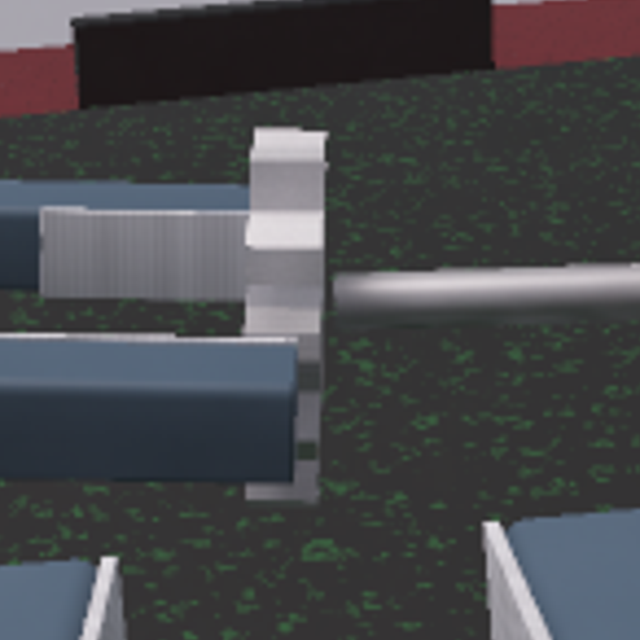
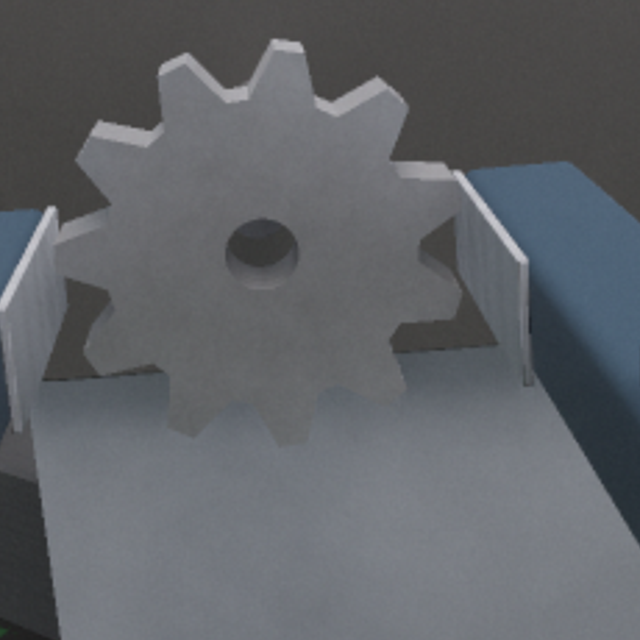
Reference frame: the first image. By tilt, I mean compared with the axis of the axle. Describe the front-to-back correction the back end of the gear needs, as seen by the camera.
Leaning away from the camera
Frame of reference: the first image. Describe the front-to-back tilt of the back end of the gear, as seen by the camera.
Leaning toward the camera
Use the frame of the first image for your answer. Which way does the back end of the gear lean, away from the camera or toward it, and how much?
Toward the camera, 3 degrees.
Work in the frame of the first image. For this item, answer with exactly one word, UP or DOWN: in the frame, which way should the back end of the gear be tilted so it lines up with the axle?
DOWN
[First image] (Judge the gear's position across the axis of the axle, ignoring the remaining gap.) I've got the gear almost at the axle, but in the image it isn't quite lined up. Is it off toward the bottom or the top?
bottom
